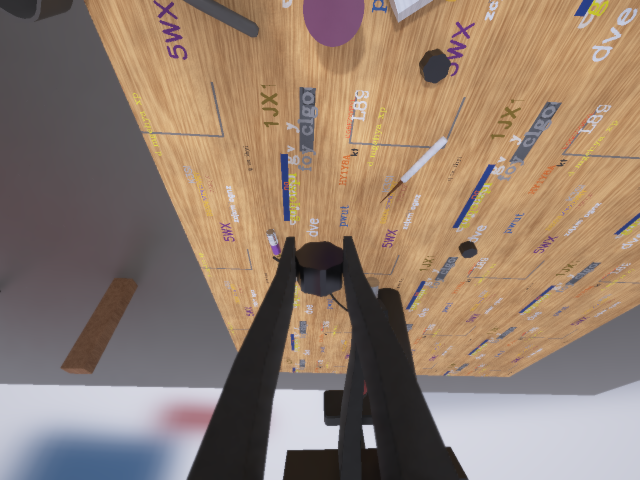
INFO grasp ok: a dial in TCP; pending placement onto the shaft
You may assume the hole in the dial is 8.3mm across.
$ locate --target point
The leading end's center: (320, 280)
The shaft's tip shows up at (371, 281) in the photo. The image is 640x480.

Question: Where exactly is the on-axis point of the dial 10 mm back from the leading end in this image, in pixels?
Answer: (319, 265)
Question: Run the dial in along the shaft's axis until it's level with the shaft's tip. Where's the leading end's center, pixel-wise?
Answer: (320, 284)
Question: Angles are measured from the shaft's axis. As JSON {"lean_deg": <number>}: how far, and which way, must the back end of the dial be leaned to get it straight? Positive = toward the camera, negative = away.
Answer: {"lean_deg": 4}
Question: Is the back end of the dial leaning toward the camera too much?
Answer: No
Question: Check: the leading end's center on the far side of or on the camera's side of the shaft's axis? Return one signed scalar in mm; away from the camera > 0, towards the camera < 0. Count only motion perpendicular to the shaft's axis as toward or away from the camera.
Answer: -4
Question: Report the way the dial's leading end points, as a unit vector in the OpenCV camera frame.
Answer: [0.01, 0.84, 0.54]
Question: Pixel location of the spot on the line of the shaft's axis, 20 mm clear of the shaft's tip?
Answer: (375, 254)
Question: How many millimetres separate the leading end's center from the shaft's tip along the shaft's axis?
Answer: 3 mm
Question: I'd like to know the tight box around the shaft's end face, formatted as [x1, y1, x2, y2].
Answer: [364, 276, 379, 287]
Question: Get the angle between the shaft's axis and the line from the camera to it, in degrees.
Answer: 45
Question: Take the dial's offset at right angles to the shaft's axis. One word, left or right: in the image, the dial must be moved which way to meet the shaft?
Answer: right
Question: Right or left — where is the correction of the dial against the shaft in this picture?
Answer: Right
